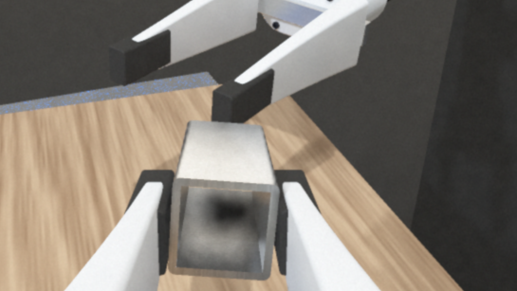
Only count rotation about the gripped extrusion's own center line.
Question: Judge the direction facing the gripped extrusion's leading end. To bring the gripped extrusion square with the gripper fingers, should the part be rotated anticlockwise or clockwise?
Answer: clockwise
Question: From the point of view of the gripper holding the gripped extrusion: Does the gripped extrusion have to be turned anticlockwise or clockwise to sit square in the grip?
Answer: anticlockwise
